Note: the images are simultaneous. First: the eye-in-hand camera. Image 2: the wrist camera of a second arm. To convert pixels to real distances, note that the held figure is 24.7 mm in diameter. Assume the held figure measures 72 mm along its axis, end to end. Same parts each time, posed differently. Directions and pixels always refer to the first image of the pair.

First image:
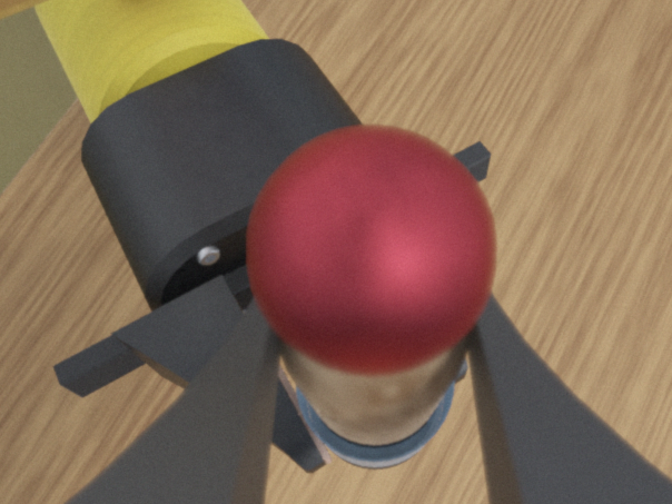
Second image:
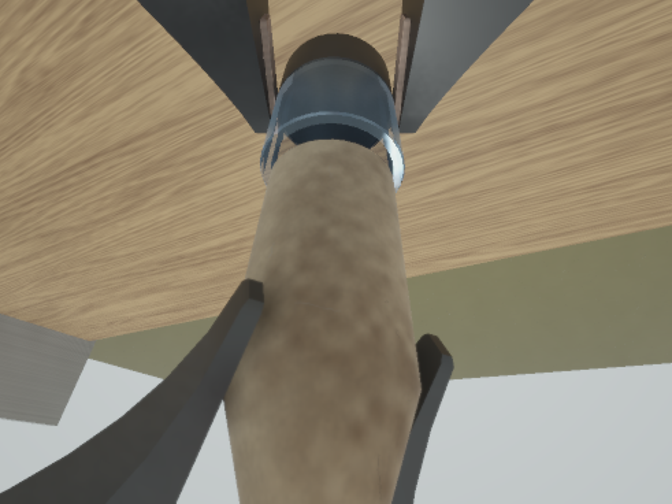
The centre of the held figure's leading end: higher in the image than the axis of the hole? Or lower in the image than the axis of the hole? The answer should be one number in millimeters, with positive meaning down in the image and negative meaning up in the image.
0.0
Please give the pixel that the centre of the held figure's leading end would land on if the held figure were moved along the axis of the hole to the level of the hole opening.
(375, 378)

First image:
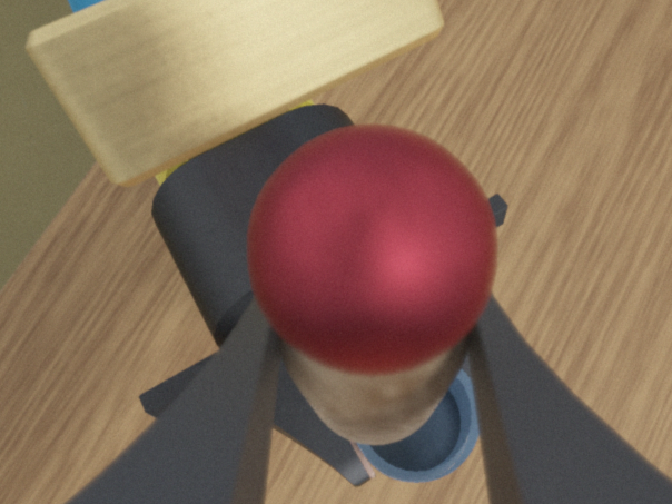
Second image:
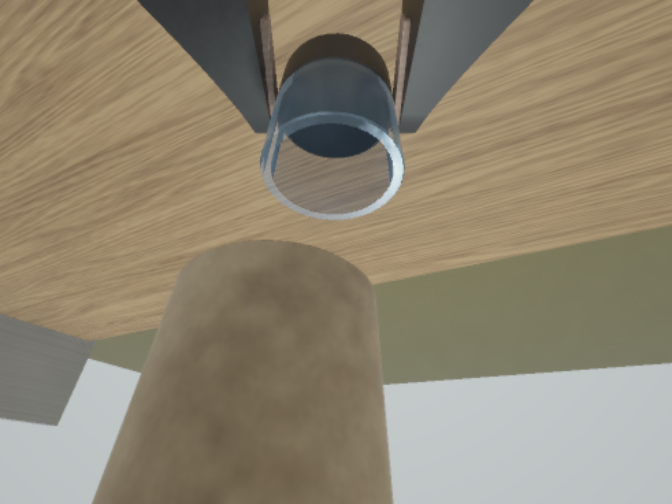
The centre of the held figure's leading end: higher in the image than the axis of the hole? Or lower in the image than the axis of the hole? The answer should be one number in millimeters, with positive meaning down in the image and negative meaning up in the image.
-3.6
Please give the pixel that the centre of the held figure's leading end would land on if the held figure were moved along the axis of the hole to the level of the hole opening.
(376, 396)

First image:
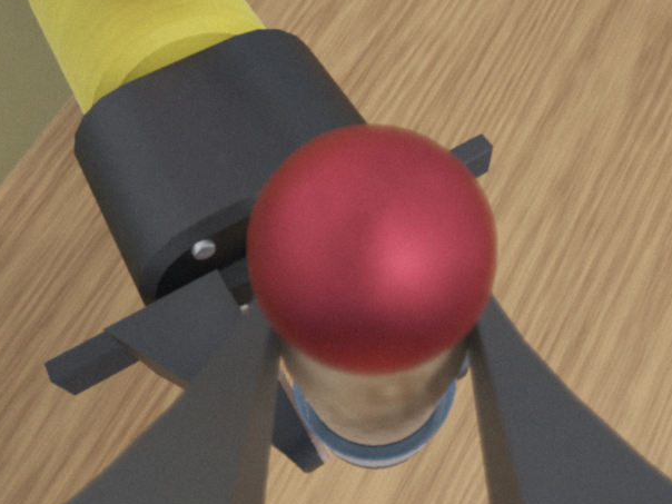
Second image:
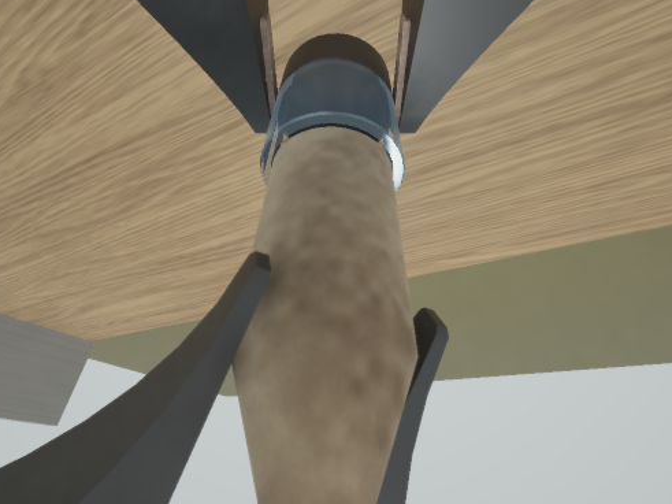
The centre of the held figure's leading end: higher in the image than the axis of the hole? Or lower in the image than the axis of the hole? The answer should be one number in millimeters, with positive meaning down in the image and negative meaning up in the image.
0.0
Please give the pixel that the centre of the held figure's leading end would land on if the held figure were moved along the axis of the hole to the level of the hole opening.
(374, 374)

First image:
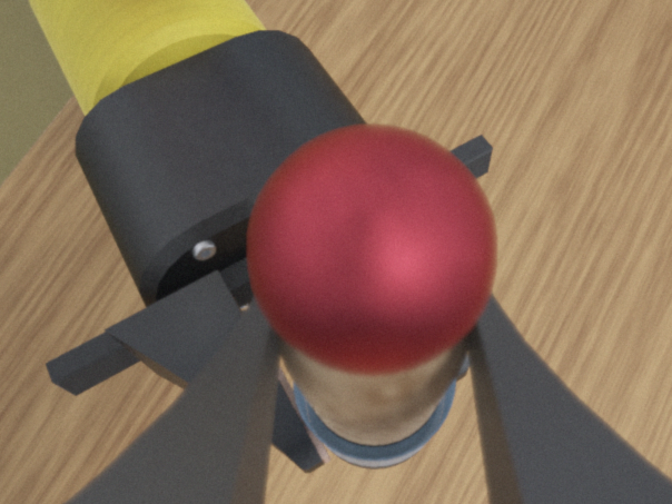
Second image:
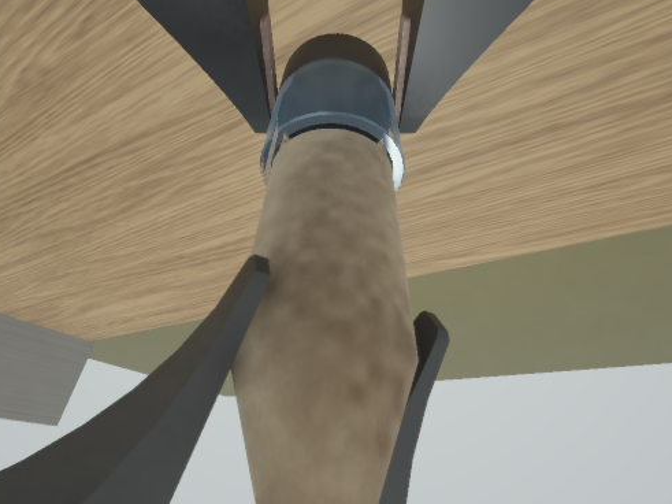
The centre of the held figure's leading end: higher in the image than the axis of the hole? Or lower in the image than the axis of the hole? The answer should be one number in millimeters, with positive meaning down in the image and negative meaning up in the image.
0.0
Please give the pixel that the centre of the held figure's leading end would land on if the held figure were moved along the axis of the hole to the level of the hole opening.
(374, 375)

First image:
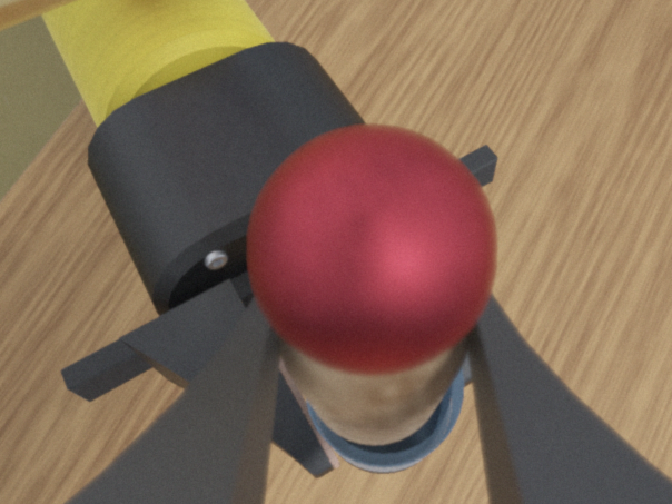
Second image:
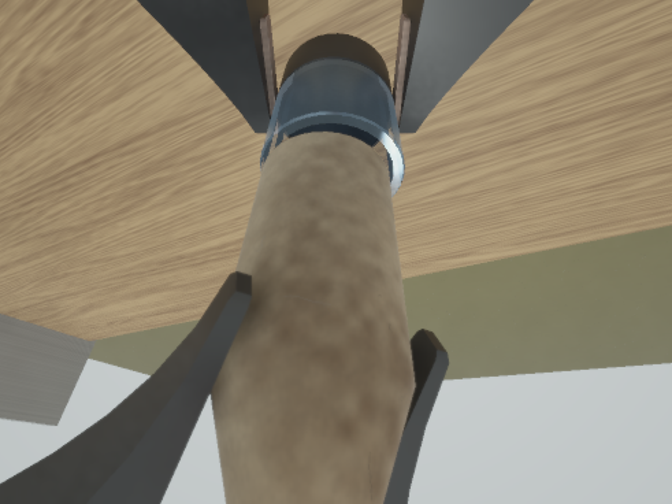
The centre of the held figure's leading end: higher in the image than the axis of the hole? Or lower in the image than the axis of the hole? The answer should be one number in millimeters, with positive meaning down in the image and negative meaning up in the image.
-0.9
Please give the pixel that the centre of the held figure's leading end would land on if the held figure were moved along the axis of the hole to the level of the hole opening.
(374, 378)

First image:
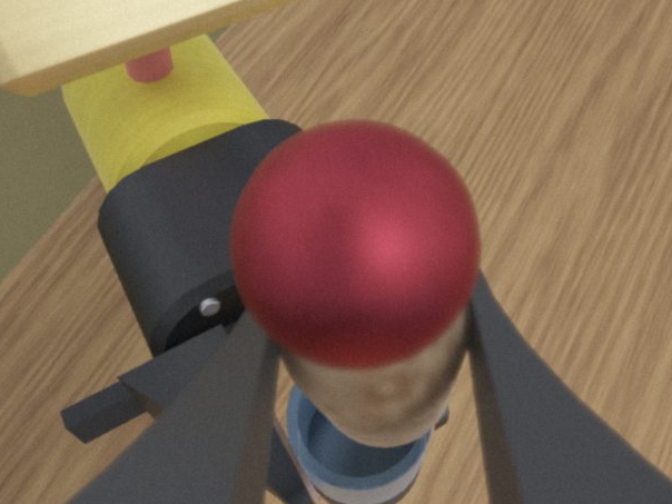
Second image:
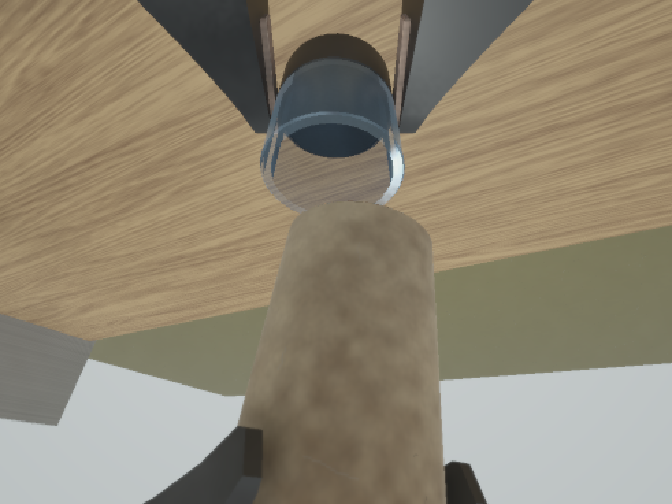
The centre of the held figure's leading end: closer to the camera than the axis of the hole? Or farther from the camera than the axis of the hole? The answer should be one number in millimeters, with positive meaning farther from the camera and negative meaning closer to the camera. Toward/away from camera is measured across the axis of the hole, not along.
1.8
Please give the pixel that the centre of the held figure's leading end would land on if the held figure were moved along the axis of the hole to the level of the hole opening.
(384, 402)
